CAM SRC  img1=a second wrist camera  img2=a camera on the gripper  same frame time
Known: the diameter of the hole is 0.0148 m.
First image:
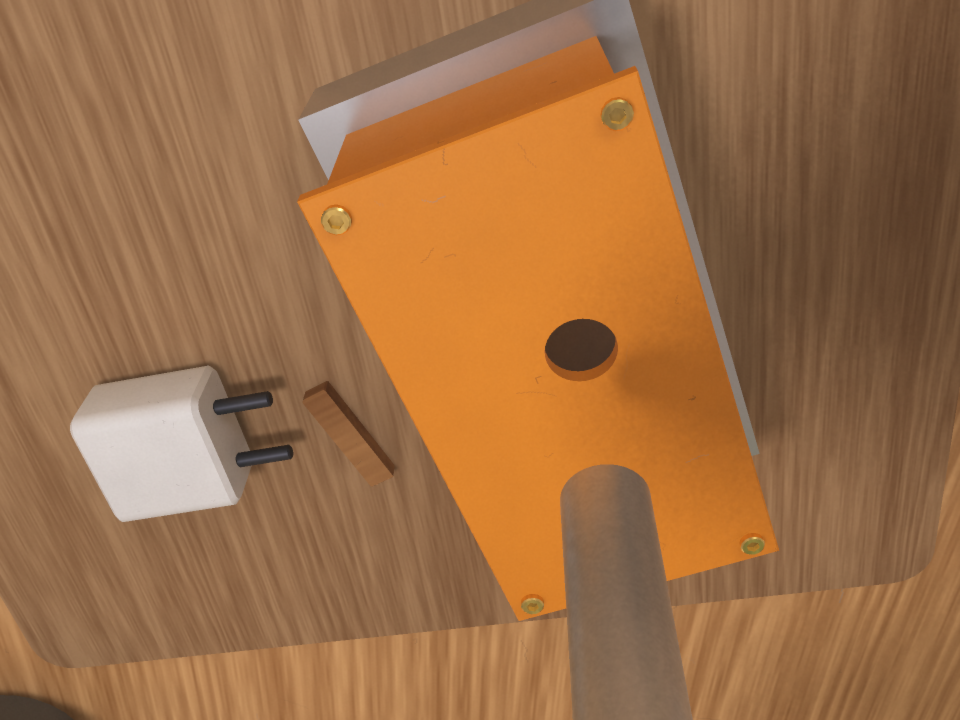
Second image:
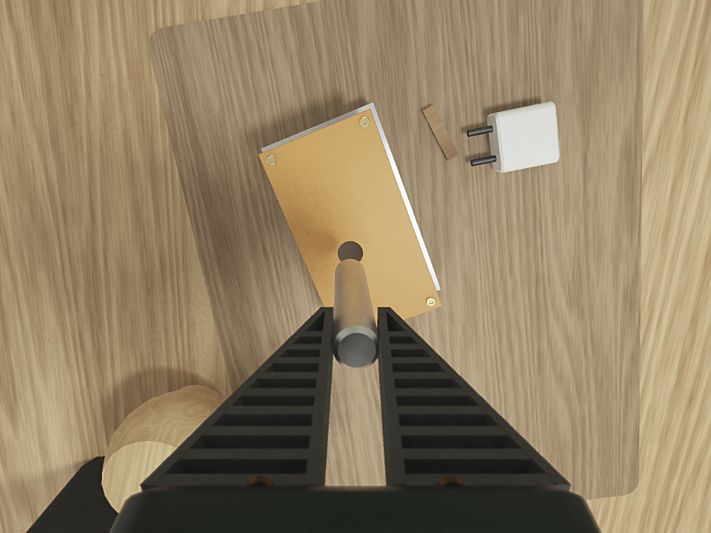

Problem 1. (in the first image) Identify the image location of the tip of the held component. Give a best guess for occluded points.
(604, 493)
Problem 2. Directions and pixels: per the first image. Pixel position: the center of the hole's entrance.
(581, 350)
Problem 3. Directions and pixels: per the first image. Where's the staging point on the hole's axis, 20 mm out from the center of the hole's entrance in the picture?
(591, 407)
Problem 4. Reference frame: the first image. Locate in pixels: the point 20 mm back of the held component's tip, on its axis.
(615, 584)
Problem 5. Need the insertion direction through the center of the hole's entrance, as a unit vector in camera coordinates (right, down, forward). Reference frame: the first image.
[0.00, -0.53, 0.85]
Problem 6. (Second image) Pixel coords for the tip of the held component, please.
(349, 272)
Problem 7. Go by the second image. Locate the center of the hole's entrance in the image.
(350, 253)
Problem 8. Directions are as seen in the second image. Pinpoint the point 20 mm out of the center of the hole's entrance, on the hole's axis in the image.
(349, 262)
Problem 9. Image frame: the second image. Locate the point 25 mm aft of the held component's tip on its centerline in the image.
(351, 288)
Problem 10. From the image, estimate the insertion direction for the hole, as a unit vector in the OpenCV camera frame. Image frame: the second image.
[0.00, -0.26, 0.97]
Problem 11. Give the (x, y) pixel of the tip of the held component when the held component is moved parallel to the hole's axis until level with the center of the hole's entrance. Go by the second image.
(350, 252)
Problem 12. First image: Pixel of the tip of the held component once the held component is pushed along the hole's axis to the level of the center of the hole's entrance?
(579, 354)
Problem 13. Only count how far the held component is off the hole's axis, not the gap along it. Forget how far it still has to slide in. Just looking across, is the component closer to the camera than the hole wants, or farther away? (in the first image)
farther away
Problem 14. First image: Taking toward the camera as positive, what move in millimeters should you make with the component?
0.8 mm
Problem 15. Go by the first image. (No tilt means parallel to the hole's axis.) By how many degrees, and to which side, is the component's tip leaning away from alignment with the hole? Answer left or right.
2 degrees, right
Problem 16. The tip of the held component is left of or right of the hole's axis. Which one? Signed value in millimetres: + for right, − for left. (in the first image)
-0.4
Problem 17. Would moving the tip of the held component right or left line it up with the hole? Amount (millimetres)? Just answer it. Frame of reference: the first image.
0.4 mm right
